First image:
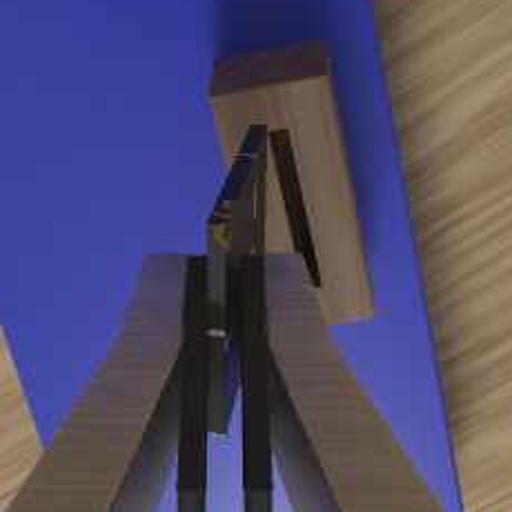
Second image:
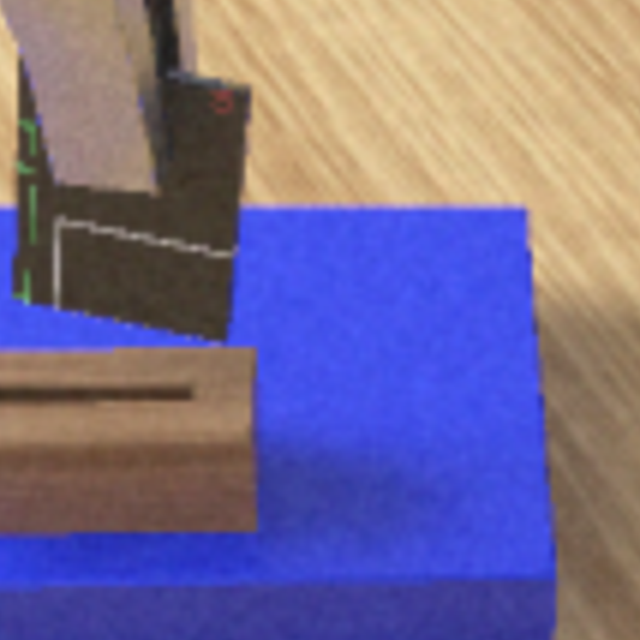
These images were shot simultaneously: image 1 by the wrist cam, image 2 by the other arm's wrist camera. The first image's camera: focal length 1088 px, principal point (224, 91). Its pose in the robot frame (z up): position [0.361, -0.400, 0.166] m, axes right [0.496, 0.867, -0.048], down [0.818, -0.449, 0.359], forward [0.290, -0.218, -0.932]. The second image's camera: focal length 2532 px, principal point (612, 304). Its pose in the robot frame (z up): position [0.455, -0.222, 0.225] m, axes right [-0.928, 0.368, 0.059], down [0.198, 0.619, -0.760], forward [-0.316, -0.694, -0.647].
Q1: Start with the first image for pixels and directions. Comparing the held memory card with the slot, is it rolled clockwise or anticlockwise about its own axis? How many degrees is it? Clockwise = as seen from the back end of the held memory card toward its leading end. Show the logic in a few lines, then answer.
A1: Across its leading end, its midline runs from (249, 212) to (265, 213)
Matched to the slot, that would run from (249, 213) to (265, 211)
So it's rolled about 13° clockwise
=> Clockwise, 13°
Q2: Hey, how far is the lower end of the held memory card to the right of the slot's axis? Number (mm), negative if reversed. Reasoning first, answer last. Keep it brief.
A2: Leading end at (257, 212), slot at (295, 211)
Gap along the axis ≈ 7.4 mm
Pushed straight in, it lands at (258, 187)
Its miss has a component of 37.1 px to the left
Scale that way ≈ 7.38 px/mm
Offset = 37.1 / 7.38 = 5.0 mm
=> -5.0
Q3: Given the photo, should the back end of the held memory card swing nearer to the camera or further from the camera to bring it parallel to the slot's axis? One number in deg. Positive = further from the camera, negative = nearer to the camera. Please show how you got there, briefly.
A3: Leading end at (257, 212)
30 mm back along its center line: (219, 323)
If it were straight, that would be at (252, 347)
The difference has a component of 21.3 px nearer to the camera
At about 8.28 px/mm, that's 21.3 / 8.28 = 2.6 mm
Its back end leans asin(2.6 / 30) = 5° that way, so its leading end points further from the camera
=> 5
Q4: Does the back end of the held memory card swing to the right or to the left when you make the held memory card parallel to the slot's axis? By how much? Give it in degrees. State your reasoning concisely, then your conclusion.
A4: Leading end at (257, 212)
30 mm back along its center line: (219, 323)
If it were straight, that would be at (252, 347)
The difference has a component of 32.5 px to the left
At about 9.71 px/mm, that's 32.5 / 9.71 = 3.3 mm
Its back end leans asin(3.3 / 30) = 6° that way, so its leading end points to the right
=> Right, 6°
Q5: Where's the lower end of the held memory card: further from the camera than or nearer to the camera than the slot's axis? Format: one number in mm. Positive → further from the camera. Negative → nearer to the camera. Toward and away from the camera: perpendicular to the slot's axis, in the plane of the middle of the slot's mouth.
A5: -3.5
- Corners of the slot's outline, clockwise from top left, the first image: (267, 131), (287, 127), (322, 286), (303, 290)
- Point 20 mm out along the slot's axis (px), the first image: (298, 289)
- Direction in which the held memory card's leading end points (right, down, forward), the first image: [0.16, -0.28, 0.95]
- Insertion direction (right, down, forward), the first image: [0.05, -0.36, 0.93]
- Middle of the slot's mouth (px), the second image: (81, 393)
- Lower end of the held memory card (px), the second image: (121, 318)
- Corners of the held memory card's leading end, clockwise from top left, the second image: (18, 291), (230, 335), (225, 346), (12, 301)
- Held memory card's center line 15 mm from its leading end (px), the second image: (128, 204)
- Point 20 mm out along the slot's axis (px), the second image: (67, 253)
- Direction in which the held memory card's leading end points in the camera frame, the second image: [-0.16, 0.81, 0.56]
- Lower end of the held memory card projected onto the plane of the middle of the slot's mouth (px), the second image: (125, 368)
